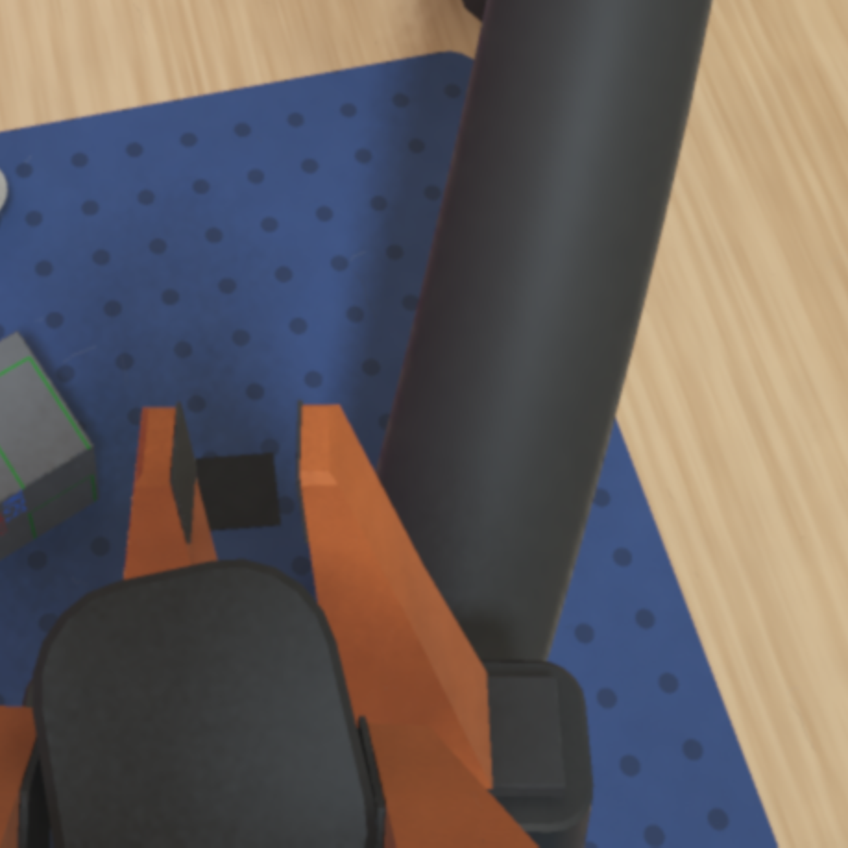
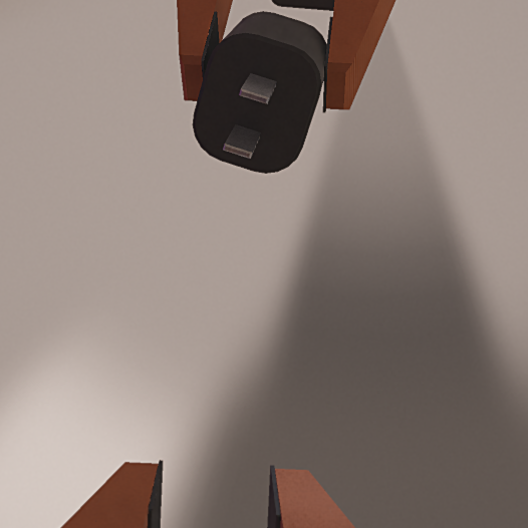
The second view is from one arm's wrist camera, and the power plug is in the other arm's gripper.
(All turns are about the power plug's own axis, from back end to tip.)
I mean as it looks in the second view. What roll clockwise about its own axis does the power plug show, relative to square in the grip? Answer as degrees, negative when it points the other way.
+15
